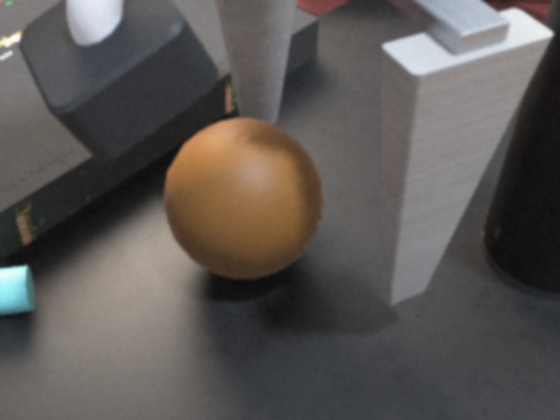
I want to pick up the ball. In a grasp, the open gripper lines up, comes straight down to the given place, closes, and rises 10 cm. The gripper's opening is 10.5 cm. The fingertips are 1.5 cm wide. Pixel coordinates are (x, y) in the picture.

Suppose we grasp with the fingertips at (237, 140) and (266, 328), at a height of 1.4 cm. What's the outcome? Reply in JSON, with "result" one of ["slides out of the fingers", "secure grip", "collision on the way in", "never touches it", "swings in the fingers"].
{"result": "secure grip"}
